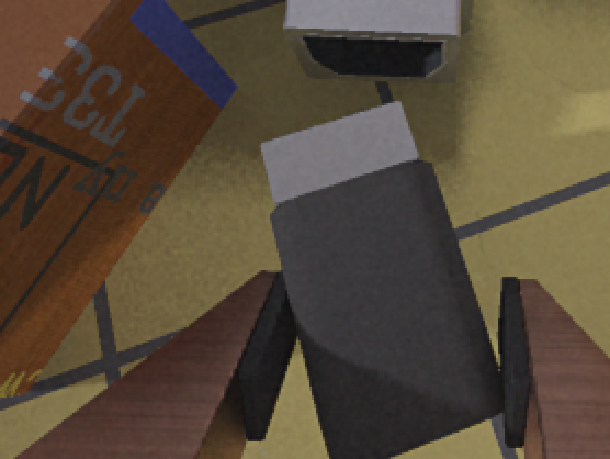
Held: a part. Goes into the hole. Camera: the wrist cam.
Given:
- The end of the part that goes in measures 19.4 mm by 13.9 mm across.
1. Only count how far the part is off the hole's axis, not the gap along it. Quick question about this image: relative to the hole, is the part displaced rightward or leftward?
It's displaced leftward.
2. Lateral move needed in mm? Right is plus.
4.5 mm
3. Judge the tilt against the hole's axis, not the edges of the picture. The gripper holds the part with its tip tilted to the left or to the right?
The tip is tilted to the left.
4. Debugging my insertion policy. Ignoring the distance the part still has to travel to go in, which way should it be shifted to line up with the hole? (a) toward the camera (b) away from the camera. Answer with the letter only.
a
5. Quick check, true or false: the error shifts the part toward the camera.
False
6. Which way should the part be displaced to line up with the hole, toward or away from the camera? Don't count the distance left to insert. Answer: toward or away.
toward
